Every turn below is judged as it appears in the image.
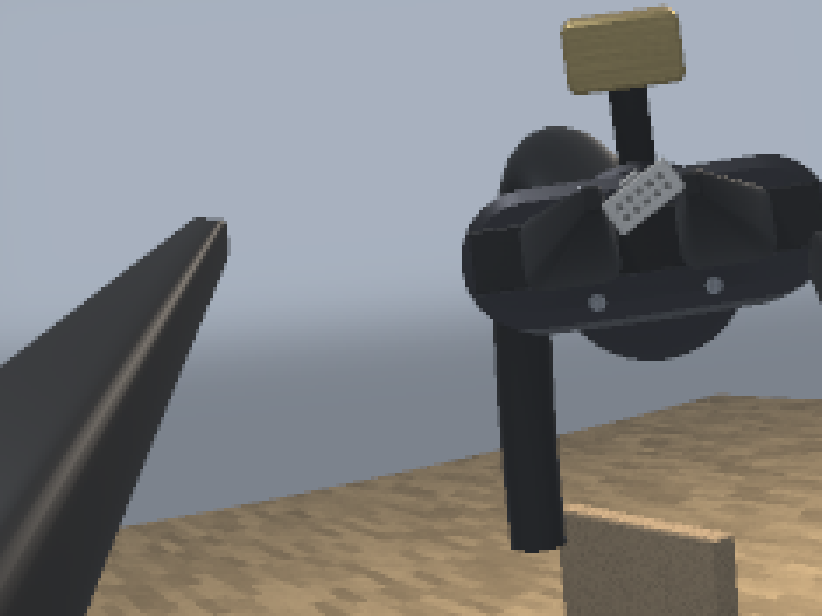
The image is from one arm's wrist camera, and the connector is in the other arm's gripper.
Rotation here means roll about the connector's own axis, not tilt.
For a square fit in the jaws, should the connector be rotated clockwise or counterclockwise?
Clockwise

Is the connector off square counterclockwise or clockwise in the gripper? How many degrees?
29.5° counterclockwise
